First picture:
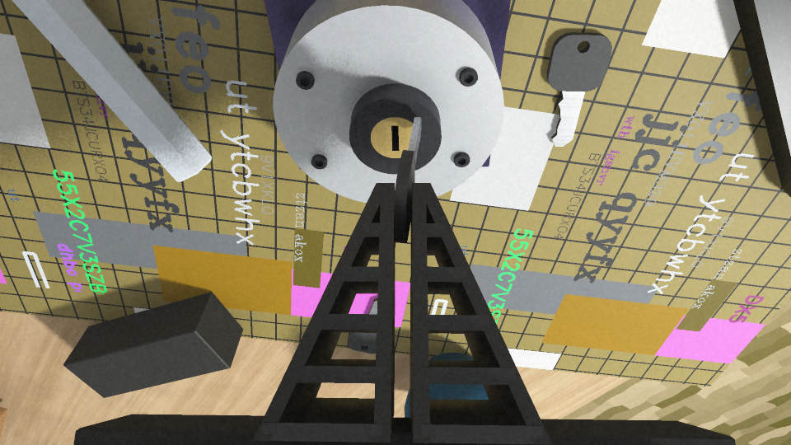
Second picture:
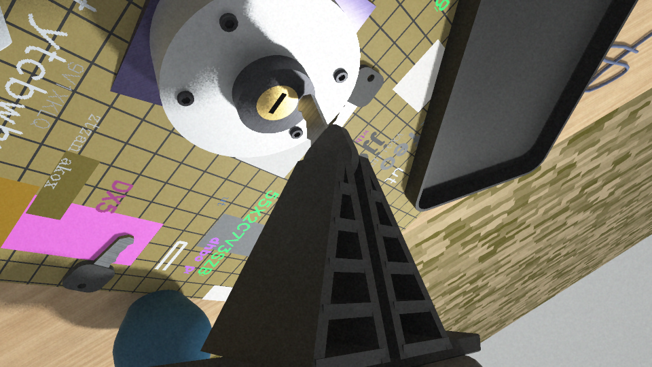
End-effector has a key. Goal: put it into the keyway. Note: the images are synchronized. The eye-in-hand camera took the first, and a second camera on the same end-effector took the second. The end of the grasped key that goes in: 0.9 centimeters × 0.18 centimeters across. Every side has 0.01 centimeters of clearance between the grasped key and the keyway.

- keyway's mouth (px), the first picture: [395, 138]
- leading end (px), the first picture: [418, 124]
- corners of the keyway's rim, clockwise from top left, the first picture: [391, 125], [398, 125], [399, 150], [392, 150]
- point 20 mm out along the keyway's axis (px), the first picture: [394, 181]
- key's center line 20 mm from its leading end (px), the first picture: [410, 166]
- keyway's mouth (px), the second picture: [277, 103]
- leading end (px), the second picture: [303, 99]
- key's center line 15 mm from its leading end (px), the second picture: [314, 126]
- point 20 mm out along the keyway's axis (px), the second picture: [296, 143]
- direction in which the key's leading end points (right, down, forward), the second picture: [-0.28, -0.72, 0.64]
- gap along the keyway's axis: 1.2 mm
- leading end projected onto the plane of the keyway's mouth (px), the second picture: [301, 97]
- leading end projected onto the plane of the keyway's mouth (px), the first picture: [418, 122]

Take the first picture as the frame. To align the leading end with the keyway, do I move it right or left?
left

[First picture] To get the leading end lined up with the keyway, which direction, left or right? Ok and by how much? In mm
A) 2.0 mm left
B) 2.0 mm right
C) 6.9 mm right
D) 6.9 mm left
D

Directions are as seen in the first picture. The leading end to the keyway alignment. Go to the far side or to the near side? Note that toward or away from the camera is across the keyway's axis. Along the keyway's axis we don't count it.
far side

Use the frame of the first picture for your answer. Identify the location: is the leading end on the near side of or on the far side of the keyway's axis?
near side

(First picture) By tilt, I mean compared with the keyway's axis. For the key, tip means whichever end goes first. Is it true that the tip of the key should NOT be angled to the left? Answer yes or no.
no

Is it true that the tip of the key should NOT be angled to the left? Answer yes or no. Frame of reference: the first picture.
no

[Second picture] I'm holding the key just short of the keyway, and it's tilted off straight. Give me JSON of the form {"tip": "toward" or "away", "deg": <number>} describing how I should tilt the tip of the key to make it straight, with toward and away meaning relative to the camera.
{"tip": "toward", "deg": 6}

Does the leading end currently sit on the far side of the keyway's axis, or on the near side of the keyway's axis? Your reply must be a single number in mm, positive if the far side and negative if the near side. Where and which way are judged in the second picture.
2.6

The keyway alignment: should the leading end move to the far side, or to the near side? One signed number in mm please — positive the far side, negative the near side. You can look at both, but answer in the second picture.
-2.6
